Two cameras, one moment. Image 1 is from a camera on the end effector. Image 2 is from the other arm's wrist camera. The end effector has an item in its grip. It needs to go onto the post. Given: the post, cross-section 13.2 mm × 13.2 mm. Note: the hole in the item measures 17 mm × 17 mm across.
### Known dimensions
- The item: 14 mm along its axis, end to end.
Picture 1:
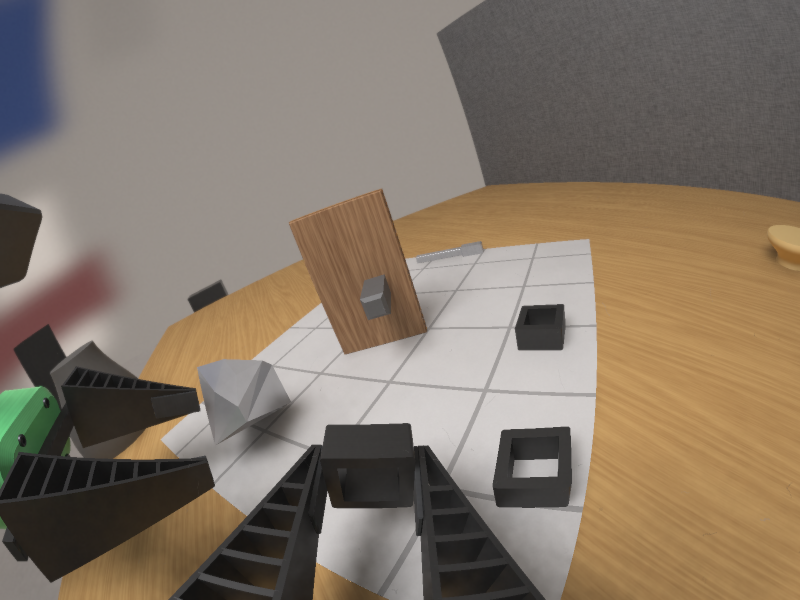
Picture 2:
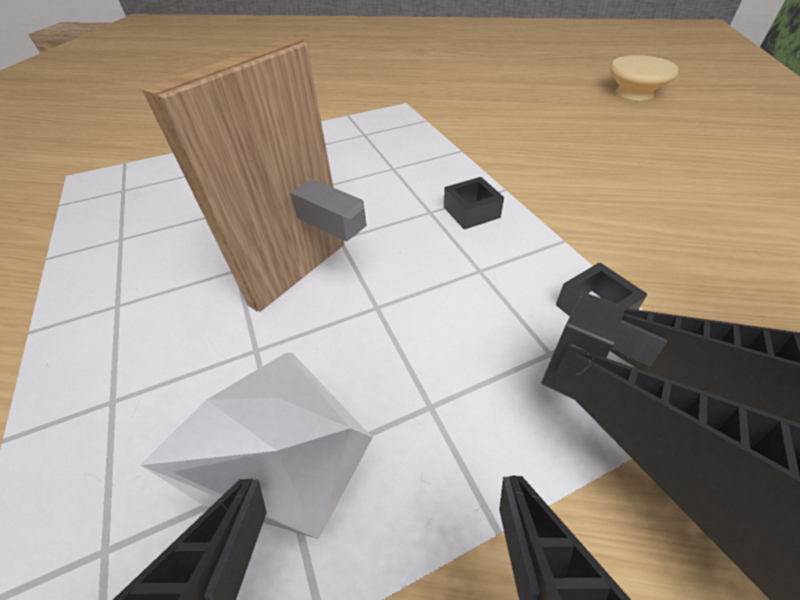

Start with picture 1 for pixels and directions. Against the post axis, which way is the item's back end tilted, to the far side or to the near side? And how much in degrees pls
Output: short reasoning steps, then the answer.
If it were straight, the item would be seen about 49° from end-on
It's seen about 48° from end-on
Its back end leans 49 - 48 = 1° to the near side, so its leading end points to the far side
So: 1° to the near side
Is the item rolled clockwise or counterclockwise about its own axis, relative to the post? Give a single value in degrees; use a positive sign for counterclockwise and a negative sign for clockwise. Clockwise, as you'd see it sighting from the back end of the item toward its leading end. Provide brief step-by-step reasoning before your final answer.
Across its leading end, its midline runs from (330,451) to (410,450)
Matched to the post, that would run from (333,459) to (408,442)
So it's rolled about 17° clockwise
So: -17
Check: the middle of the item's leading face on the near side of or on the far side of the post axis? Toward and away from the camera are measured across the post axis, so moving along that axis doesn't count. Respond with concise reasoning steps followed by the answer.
Picture 1: leading end at (370,451), post at (375,308)
Picture 2: leading end at (562,336), post at (358,222)
Let g be the gap along the axis, d the offset away from picture 1's camera, and s the offset to the right in picture 1
s ≈ 3.4 mm
In picture 1 it looks 45.9 mm out along the axis: 0.42 g + 0.91 d - 0.02 s = 45.9
In picture 2 it looks 77.1 mm out along the axis: 0.82 g + 0.22 d + 0.53 s = 77.1
Solving: g = 89.3 mm, d = 9.3 mm
So: Far side
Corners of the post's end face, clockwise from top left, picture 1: (364,303), (380,298), (386,313), (369,317)
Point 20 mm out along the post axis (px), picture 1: (373,325)
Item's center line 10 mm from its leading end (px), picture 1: (370,475)
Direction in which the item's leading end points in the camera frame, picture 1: [-0.04, -0.40, 0.92]
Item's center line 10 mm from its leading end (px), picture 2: (592,349)
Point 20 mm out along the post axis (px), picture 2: (397,239)
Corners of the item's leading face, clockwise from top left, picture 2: (583,290), (559,347), (539,385), (565,323)
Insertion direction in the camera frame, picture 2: [-0.81, -0.42, 0.41]
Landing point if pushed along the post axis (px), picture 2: (360,242)
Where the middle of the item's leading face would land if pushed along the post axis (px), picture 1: (380,324)
